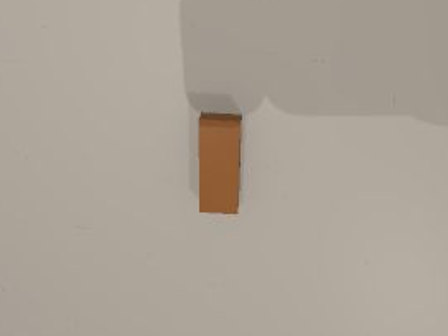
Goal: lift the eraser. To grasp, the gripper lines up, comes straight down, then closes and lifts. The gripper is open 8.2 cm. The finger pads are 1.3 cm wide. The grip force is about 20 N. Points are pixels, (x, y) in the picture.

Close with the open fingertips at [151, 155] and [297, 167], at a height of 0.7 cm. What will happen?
It's held firmly, and lifts cleanly.
